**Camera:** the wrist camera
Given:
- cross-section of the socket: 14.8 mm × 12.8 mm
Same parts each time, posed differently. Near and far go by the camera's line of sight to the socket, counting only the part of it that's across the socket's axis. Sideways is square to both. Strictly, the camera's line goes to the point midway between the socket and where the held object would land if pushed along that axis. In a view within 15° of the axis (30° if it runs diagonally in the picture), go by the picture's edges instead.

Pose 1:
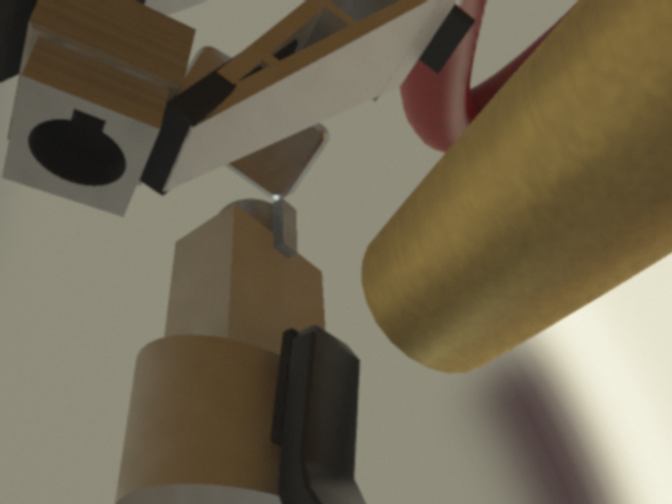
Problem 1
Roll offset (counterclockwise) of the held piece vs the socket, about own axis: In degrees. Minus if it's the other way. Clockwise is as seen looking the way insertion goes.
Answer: -24

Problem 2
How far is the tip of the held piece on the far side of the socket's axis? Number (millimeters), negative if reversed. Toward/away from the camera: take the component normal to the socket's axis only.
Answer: 4.7
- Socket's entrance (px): (78, 154)
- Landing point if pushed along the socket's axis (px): (253, 219)

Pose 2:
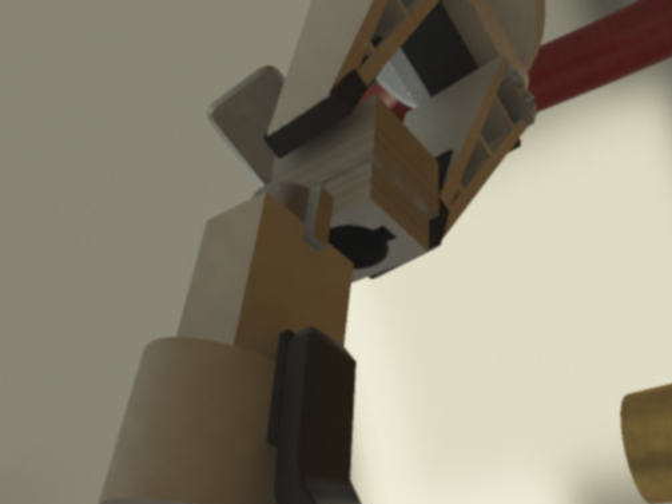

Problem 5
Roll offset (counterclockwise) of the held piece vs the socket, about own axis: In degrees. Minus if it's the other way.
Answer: 0

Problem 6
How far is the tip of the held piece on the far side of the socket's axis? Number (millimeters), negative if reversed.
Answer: -12.4
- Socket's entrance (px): (352, 248)
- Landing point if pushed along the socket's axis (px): (291, 196)
